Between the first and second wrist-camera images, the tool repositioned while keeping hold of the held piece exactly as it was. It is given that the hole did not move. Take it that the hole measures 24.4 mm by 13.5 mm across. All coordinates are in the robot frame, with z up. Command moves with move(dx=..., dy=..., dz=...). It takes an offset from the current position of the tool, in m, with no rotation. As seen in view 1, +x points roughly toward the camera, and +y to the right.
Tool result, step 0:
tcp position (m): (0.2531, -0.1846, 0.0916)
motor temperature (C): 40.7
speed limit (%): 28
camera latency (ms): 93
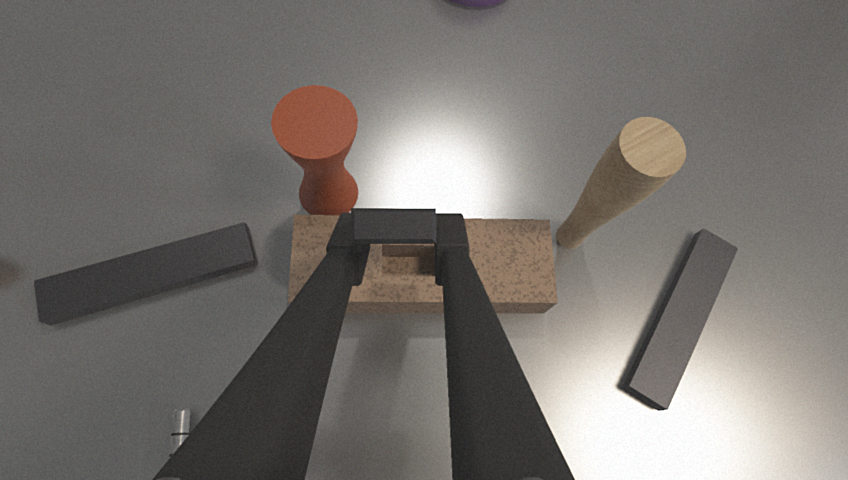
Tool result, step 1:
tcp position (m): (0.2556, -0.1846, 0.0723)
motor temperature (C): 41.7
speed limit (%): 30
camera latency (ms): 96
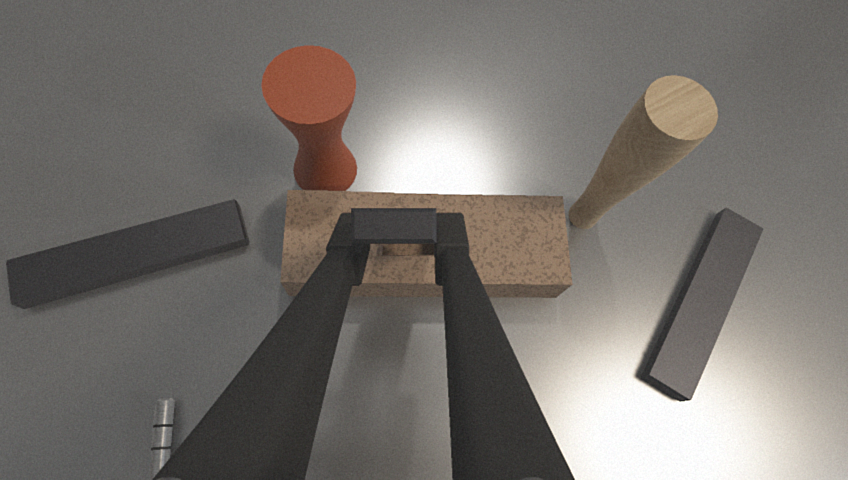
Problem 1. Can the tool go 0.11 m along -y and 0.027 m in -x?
move(dx=-0.0270, dy=-0.1100, dz=0.0000)
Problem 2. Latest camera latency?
96 ms
